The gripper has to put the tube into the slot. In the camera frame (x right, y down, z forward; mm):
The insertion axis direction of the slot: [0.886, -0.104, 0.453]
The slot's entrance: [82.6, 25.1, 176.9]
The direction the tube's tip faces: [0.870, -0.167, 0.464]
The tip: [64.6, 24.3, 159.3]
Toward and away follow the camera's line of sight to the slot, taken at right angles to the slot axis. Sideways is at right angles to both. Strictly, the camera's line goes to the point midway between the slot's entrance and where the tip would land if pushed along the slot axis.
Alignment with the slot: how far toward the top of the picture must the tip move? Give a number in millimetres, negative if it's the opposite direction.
-0.7
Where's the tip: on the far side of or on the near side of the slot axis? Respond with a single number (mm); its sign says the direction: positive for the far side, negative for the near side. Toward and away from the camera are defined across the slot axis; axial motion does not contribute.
-8.1
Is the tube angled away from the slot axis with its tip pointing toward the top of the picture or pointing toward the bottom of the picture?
Up
